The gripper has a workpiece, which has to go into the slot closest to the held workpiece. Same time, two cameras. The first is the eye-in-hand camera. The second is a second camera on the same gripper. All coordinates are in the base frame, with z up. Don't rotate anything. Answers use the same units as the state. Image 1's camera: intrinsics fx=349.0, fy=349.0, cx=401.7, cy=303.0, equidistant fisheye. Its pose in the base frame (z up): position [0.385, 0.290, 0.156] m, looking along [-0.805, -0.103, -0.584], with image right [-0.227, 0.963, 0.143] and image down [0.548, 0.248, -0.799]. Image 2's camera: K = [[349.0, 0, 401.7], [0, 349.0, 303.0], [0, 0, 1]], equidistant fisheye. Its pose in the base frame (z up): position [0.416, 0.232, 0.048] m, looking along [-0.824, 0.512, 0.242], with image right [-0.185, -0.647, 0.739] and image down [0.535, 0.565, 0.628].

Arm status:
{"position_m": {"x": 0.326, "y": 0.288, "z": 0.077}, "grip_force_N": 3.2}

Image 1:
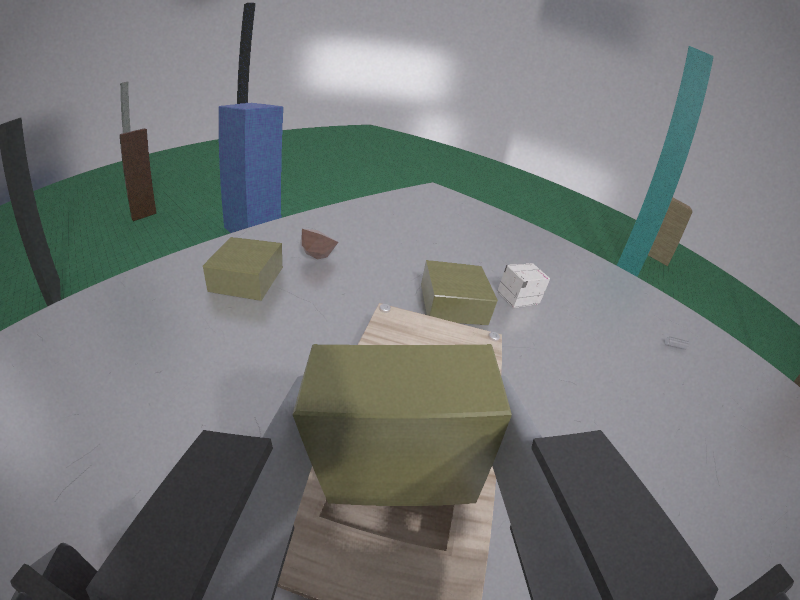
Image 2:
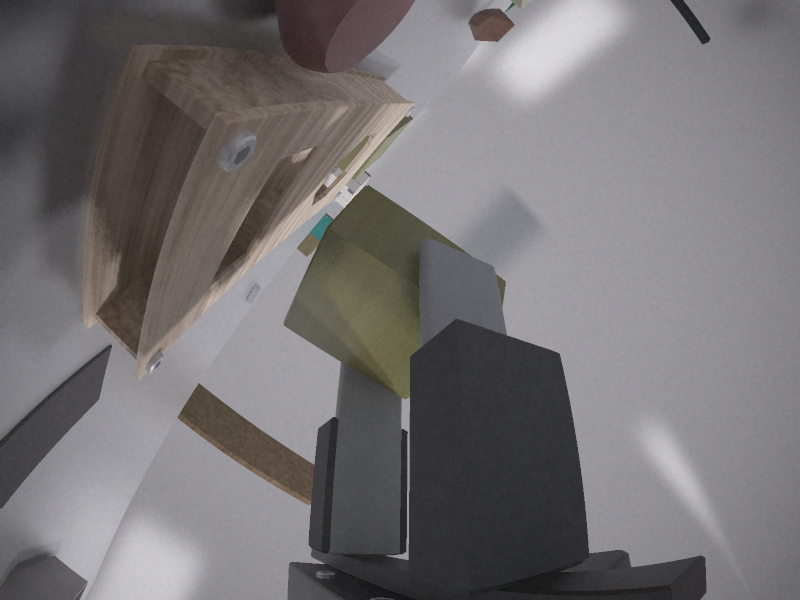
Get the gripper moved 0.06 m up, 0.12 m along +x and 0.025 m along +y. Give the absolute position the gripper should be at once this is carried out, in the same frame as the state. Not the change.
{"x": 0.446, "y": 0.313, "z": 0.137}

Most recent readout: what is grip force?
3.2 N
